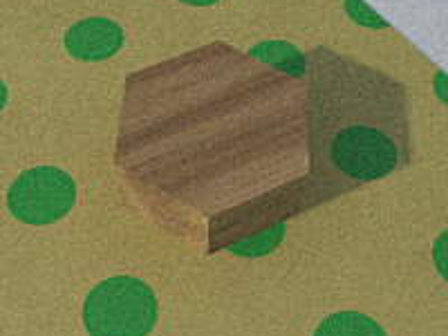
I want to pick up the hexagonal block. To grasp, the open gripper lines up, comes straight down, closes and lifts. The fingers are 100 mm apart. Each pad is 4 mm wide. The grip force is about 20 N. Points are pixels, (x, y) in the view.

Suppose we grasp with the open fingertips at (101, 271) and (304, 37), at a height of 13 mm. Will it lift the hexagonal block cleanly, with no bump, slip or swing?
Yes
